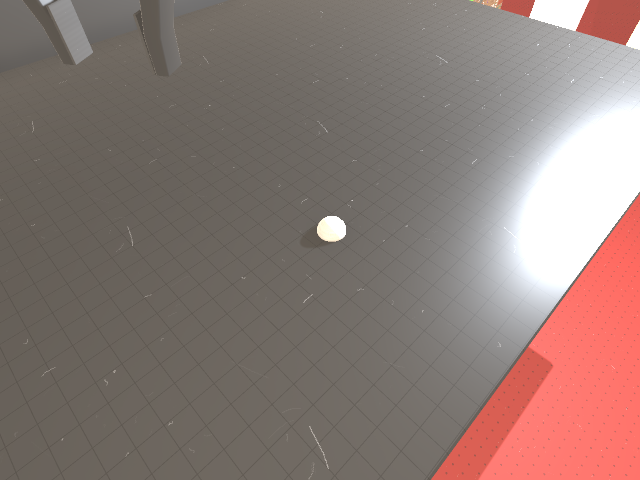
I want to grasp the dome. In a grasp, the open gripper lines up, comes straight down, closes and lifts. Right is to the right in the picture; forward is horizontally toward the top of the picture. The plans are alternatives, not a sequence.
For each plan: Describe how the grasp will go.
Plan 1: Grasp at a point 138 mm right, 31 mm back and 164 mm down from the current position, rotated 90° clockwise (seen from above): A finger hits the dome on the way in.
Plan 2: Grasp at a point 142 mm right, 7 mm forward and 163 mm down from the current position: It slips out of the fingers as they lift.
